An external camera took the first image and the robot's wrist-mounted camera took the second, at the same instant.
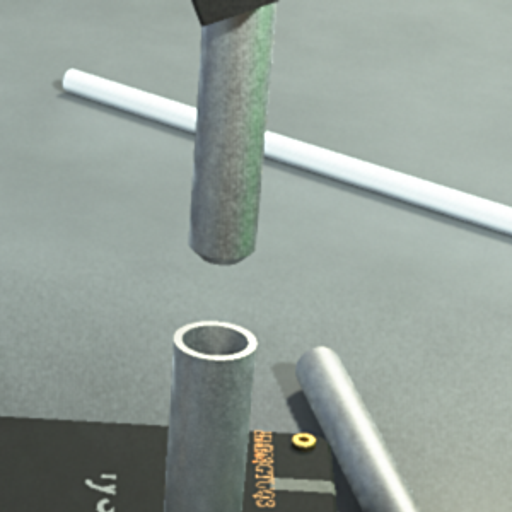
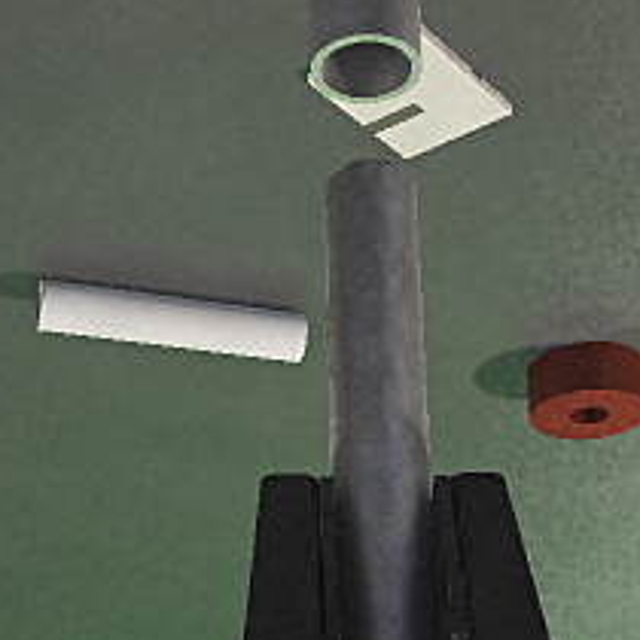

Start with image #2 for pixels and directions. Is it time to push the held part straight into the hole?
Yes. It's lined up and straight, so slide it straight in.
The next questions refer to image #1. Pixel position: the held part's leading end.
(221,256)
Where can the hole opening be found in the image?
(215,340)
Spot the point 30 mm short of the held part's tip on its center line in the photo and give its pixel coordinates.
(235,66)
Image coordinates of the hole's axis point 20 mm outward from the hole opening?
(223,224)
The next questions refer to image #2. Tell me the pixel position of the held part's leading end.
(369,175)
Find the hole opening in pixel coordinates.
(366,70)
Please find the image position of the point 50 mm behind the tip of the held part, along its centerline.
(384,585)
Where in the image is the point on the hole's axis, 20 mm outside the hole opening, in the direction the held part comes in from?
(370,215)
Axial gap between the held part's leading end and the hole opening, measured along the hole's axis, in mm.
15 mm
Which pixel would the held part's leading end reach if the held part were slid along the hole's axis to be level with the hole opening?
(366,70)
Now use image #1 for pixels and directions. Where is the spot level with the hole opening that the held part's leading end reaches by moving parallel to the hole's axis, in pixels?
(215,340)
